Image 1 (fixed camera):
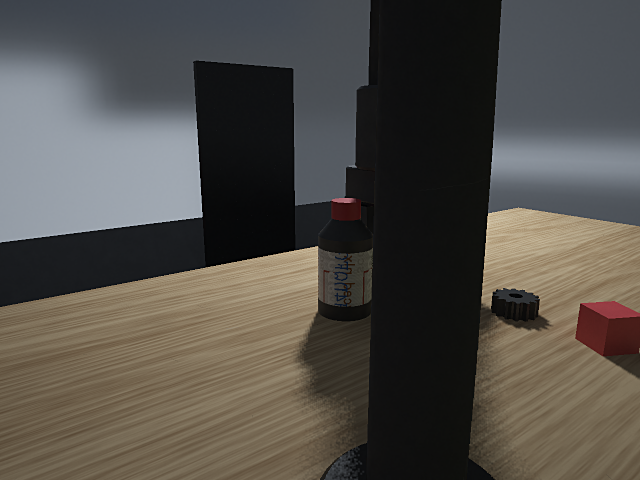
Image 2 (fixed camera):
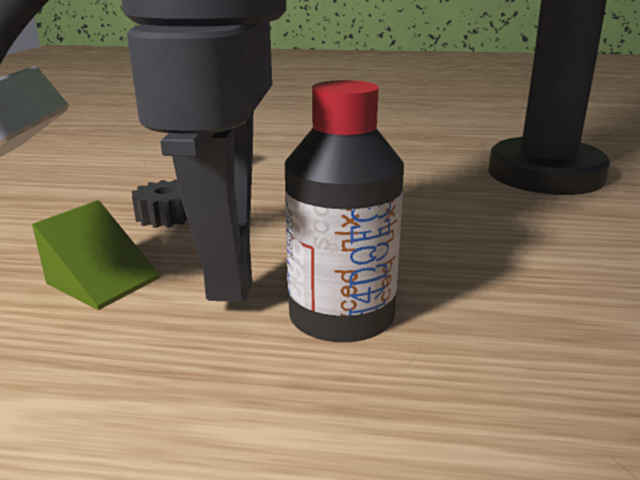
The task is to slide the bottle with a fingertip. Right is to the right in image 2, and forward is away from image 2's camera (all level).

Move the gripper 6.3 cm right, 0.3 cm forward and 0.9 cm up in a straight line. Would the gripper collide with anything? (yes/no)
yes
